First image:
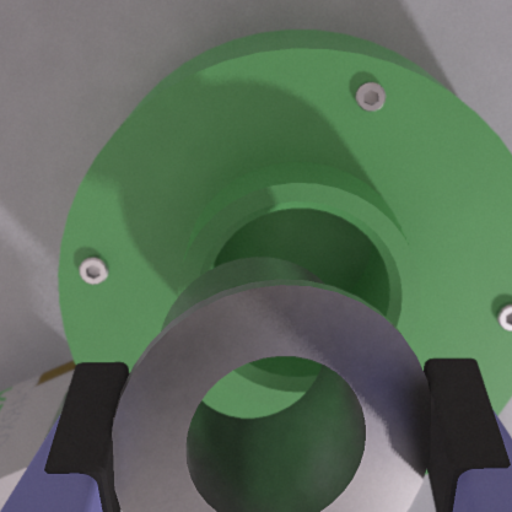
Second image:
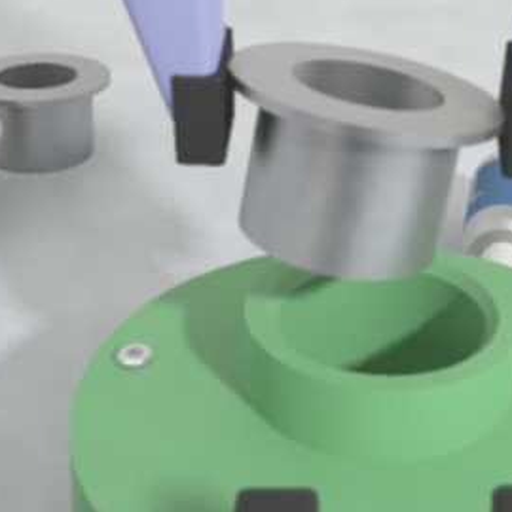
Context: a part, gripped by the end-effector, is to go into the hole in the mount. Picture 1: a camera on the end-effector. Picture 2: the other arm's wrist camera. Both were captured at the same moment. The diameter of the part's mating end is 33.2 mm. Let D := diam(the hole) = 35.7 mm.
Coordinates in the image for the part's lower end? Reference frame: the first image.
(254, 349)

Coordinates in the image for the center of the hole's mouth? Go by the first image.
(299, 299)

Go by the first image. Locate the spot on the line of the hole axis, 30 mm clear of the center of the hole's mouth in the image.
(306, 396)

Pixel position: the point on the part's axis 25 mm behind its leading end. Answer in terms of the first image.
(276, 438)

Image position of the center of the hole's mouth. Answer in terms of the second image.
(383, 307)

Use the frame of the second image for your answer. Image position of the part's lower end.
(338, 232)

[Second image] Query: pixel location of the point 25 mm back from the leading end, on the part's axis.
(367, 89)

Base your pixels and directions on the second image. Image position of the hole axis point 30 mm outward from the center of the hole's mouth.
(393, 145)

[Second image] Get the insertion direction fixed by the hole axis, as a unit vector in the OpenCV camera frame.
[-0.06, 0.95, 0.30]

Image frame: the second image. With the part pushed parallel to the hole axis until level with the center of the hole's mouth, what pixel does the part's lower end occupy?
(334, 310)

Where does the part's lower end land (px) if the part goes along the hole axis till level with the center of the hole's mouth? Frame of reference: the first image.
(256, 307)

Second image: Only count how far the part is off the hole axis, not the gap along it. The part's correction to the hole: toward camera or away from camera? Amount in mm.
Away from camera, 1.7 mm.

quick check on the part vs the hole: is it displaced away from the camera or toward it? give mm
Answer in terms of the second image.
toward the camera, 1.7 mm

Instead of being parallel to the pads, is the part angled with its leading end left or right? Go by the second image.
Left

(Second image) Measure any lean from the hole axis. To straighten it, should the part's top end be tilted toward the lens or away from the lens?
Toward the lens, 4 degrees.

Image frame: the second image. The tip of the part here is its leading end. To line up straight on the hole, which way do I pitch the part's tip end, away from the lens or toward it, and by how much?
Away from the lens, 4°

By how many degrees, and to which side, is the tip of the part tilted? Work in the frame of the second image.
8° to the left

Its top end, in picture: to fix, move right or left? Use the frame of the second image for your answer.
left

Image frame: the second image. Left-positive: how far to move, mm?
-8.3 mm

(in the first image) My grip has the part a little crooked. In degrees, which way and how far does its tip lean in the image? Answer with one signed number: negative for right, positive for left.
8°

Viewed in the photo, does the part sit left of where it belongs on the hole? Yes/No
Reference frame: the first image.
Yes

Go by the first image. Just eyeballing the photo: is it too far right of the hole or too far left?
It's too far left.
